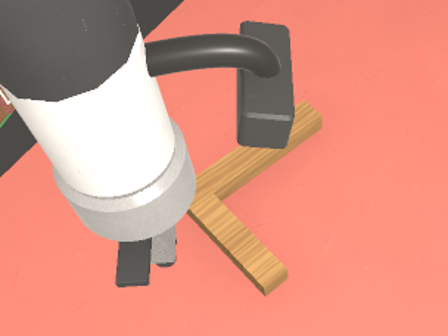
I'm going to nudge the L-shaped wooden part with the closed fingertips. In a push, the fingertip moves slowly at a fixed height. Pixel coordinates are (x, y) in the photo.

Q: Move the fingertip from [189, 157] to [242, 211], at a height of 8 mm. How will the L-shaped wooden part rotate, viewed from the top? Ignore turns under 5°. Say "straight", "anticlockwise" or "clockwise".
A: anticlockwise
